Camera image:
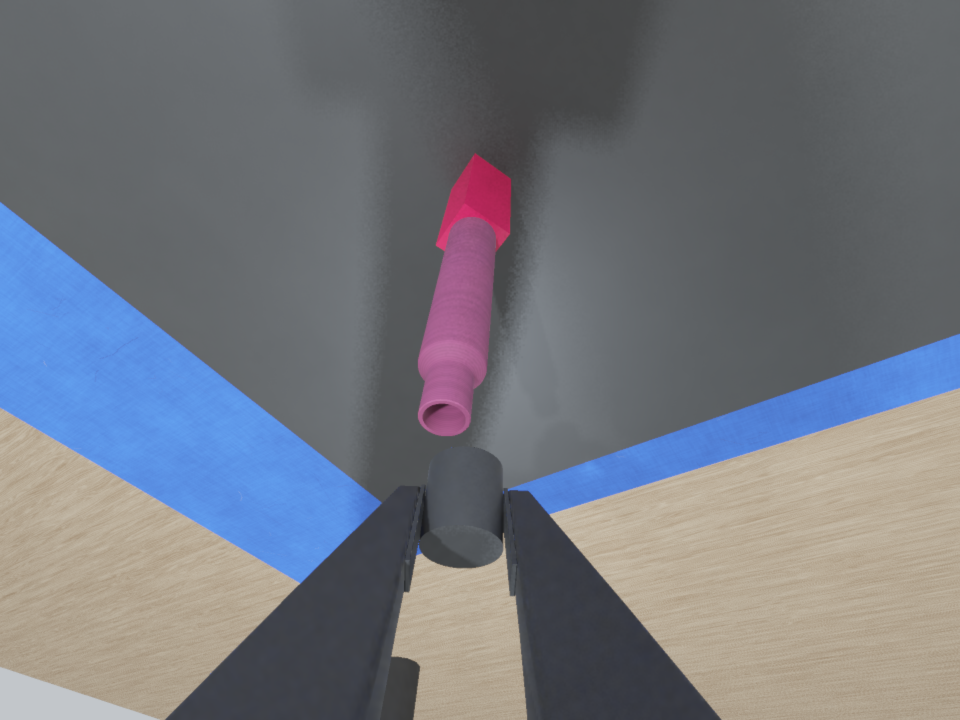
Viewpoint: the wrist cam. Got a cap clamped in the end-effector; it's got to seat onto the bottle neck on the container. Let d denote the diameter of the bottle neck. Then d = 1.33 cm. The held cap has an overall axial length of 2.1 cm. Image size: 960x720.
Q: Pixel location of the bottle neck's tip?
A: (444, 419)
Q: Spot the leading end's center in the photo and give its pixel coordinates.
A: (466, 469)
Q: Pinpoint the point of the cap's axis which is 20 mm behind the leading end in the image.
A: (461, 545)
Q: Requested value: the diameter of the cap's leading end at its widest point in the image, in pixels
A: 74 px
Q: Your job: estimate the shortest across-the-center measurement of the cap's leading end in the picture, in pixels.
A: 45 px
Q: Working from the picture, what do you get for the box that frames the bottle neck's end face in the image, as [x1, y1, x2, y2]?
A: [417, 400, 470, 436]
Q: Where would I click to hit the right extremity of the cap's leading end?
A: (502, 472)
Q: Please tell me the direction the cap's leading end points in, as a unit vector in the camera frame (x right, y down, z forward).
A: [0.03, -0.65, 0.76]
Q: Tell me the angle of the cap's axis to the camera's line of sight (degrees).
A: 53 degrees
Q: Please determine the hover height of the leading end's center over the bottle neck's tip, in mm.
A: 9 mm
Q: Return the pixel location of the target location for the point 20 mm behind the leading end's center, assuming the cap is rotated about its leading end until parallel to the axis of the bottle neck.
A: (458, 544)
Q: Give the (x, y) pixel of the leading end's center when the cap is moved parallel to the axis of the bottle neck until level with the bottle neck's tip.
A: (469, 439)
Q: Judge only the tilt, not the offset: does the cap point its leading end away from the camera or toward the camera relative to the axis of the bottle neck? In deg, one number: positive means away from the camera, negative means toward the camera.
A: -1
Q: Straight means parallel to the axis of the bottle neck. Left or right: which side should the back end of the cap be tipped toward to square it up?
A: Left
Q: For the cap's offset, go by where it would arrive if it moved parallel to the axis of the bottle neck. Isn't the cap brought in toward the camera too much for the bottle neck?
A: No
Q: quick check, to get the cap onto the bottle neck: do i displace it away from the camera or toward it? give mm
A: toward the camera, 7 mm
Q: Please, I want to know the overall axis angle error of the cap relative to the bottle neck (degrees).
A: 2 degrees
